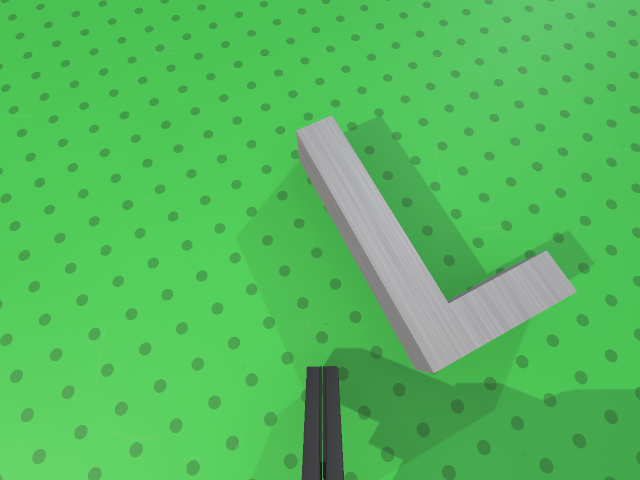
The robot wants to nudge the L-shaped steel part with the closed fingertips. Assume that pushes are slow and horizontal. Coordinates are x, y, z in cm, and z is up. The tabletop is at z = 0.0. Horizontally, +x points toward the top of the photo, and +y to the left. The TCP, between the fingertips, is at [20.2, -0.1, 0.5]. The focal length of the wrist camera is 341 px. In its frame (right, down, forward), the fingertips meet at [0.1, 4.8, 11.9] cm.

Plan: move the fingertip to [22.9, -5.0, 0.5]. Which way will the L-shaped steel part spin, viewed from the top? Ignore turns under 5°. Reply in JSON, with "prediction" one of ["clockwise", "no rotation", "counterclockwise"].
{"prediction": "counterclockwise"}

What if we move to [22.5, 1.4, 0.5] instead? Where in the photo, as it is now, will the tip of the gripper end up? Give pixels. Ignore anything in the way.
[281, 312]

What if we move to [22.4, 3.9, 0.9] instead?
[210, 313]

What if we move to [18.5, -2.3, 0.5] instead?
[391, 434]
